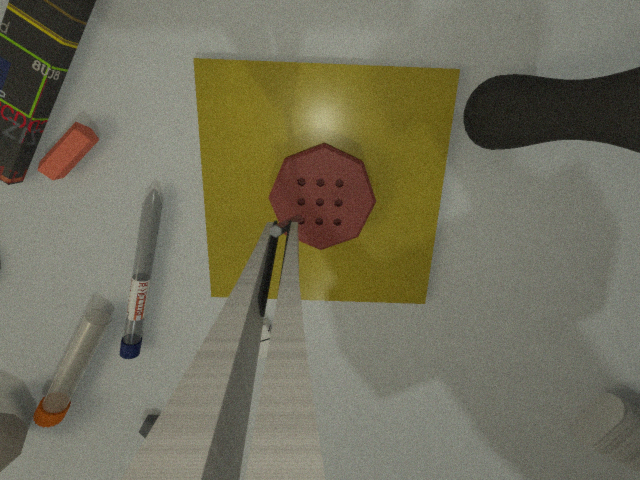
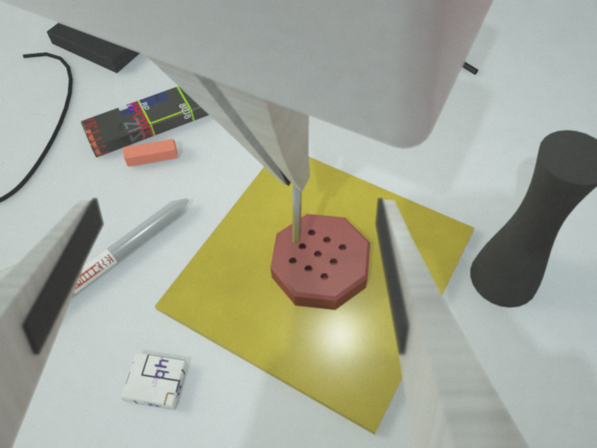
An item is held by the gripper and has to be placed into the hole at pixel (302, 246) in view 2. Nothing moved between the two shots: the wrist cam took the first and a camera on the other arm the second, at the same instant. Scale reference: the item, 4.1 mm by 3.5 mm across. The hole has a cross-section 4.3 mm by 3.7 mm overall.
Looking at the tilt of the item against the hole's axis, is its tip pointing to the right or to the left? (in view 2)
left
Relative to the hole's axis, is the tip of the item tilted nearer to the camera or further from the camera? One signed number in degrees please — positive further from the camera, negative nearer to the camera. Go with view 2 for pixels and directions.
-12
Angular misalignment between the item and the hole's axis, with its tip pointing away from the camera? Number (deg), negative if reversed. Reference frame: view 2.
-12
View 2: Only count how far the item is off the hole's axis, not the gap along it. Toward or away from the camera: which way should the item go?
Away from the camera
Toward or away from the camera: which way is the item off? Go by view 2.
Toward the camera
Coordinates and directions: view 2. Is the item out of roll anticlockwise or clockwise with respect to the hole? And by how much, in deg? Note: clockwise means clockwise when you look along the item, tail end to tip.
Unclear from this view: somewhere between 11 degrees clockwise and 17 degrees anticlockwise. I'd look again from closer, or from another side.
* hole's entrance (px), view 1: (301, 201)
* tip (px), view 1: (299, 218)
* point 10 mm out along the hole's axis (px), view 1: (299, 206)
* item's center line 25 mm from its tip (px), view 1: (290, 223)
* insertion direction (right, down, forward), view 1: [0.00, -0.32, 0.95]
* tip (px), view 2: (296, 241)
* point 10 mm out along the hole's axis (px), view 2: (302, 235)
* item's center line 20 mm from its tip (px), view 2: (296, 210)
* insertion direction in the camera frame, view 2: [0.02, 0.55, 0.83]
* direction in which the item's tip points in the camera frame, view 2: [-0.02, 0.71, 0.70]
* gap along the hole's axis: 12.0 mm
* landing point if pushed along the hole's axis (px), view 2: (297, 253)
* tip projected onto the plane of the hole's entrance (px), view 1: (300, 211)
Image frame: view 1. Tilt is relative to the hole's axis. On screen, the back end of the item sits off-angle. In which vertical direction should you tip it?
Down
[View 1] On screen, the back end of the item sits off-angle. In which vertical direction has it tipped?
Up
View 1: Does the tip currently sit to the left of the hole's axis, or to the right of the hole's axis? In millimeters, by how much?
0.4 mm left
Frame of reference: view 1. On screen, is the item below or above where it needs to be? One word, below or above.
below
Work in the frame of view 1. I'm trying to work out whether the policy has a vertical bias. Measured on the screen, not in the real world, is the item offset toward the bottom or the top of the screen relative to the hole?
Bottom
